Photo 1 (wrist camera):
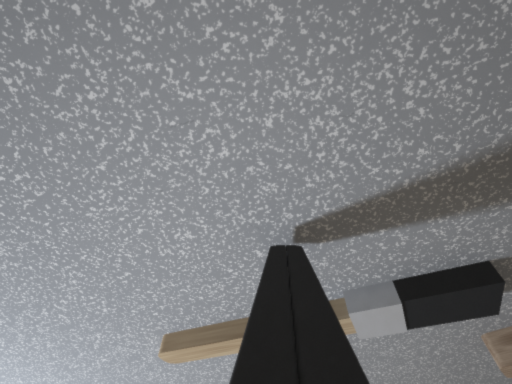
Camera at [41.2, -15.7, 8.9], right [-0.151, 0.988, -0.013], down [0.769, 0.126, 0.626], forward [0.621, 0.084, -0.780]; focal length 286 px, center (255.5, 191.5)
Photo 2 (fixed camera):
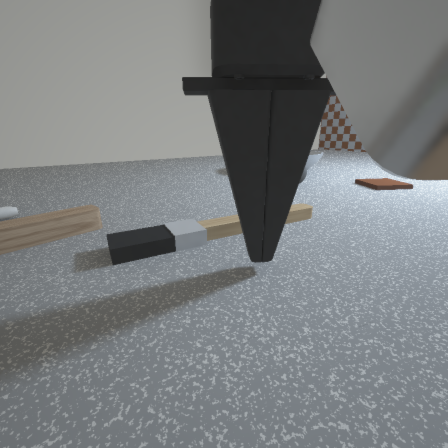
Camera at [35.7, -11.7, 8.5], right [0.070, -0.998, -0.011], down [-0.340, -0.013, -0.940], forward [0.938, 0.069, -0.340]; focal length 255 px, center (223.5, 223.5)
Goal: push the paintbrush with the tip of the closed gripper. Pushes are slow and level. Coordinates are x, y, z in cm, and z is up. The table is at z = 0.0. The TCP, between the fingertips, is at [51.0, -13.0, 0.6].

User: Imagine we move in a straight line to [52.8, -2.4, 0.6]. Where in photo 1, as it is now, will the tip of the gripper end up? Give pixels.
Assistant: [478, 295]

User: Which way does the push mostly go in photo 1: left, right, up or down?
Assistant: right

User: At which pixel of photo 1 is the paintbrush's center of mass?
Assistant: [326, 320]

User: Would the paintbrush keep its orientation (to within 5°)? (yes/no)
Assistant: no

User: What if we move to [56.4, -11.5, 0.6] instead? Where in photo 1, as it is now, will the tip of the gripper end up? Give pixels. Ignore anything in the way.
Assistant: [289, 315]

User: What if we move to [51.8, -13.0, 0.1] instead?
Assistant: [281, 254]

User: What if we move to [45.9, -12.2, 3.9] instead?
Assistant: [369, 229]
